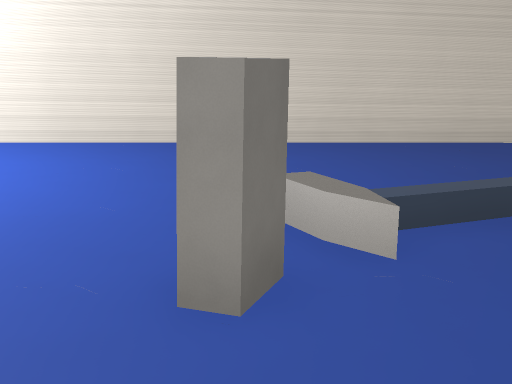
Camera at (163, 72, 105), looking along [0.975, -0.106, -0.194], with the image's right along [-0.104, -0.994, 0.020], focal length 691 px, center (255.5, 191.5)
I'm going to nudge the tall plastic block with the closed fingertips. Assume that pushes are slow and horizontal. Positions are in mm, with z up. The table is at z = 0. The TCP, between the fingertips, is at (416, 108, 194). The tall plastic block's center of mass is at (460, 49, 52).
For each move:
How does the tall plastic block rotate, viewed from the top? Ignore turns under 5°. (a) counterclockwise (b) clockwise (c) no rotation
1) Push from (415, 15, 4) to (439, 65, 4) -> b
